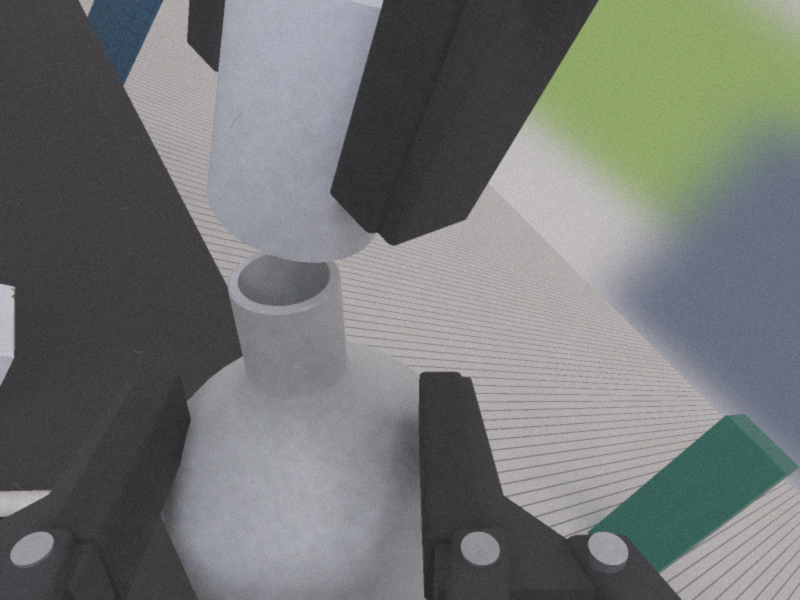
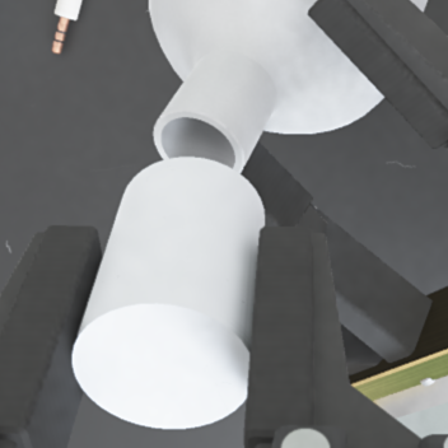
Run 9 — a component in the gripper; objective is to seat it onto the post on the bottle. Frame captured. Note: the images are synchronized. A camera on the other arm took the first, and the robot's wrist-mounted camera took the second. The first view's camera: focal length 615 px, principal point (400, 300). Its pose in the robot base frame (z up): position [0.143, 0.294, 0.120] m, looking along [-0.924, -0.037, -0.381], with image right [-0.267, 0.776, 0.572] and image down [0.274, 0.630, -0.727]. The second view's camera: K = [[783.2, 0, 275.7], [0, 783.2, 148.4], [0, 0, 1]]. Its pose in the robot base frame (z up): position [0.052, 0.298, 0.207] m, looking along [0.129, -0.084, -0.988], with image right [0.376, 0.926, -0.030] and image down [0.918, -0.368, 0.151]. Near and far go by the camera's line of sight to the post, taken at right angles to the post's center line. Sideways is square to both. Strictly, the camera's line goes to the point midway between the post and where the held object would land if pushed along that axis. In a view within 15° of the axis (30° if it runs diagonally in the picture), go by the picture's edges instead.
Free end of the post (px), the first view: (284, 276)
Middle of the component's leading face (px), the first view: (296, 202)
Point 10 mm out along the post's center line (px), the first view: (275, 217)
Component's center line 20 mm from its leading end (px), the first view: (330, 54)
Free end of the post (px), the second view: (197, 149)
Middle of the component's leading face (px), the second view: (193, 215)
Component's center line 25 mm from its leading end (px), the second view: (169, 339)
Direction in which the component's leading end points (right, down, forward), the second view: [0.03, -0.55, 0.84]
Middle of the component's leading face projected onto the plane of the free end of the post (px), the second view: (227, 153)
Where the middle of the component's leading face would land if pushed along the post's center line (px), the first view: (307, 293)
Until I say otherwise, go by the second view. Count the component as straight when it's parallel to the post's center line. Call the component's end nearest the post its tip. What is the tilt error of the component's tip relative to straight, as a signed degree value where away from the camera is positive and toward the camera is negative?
+15°
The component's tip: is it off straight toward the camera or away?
Away, by 15°.
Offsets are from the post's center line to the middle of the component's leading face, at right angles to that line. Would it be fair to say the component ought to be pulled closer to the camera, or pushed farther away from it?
pushed
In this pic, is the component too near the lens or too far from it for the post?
Too near
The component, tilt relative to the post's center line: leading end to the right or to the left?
Left
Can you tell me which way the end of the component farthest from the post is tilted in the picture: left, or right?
Right
